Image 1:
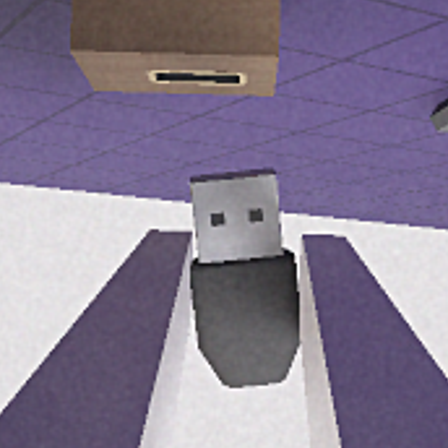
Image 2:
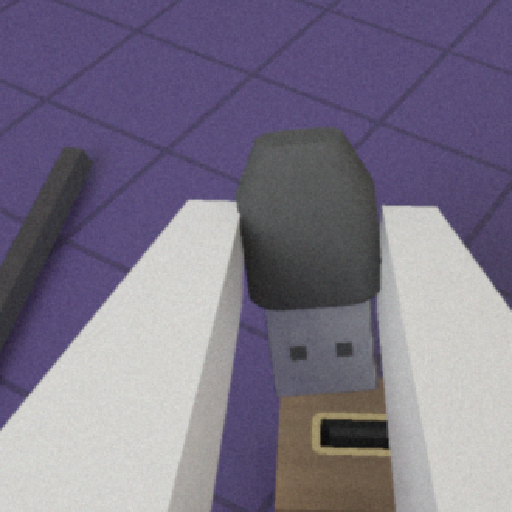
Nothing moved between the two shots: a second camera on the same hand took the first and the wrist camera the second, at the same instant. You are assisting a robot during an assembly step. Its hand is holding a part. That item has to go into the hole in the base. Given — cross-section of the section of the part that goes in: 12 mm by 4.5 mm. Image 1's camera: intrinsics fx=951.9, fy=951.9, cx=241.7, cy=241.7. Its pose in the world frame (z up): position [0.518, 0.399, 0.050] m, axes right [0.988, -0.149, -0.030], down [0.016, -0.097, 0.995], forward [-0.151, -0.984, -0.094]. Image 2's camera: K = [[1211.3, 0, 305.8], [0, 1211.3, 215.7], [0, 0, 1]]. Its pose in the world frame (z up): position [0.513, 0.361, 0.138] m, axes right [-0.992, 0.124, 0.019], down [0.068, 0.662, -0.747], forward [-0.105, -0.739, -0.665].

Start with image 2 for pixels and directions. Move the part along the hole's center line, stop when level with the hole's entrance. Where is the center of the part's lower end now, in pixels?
(323, 462)
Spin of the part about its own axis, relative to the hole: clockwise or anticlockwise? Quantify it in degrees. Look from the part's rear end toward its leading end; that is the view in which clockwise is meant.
0.0 degrees
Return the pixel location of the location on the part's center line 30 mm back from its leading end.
(299, 143)
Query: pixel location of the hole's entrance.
(367, 434)
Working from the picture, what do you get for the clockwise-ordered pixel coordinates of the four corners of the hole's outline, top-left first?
(320, 418), (414, 421), (415, 450), (319, 447)
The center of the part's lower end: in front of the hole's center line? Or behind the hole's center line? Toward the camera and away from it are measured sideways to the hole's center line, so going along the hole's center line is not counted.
In front
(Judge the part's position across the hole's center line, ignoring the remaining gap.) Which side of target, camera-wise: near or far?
Near.
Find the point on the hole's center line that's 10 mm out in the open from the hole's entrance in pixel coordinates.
(371, 383)
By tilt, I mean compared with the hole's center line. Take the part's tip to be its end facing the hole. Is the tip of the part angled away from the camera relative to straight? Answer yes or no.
no
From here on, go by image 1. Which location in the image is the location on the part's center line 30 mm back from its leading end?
(253, 374)
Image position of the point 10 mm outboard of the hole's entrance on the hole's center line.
(195, 145)
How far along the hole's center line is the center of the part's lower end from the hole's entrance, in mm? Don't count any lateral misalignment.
15 mm
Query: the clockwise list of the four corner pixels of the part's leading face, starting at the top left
(190, 175), (274, 167), (275, 172), (189, 181)
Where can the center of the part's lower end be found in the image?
(232, 174)
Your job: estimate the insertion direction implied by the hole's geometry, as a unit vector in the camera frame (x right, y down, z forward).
[0.03, -1.00, 0.09]
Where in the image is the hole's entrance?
(197, 77)
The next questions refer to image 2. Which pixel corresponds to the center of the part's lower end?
(326, 385)
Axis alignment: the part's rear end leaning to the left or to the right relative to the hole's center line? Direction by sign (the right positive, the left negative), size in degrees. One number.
-8.5
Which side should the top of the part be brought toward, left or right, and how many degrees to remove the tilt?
Right, 8.5°
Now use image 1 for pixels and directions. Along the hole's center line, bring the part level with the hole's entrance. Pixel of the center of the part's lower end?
(235, 70)
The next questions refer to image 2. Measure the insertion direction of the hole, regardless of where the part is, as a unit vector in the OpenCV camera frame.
[-0.02, 0.75, 0.67]
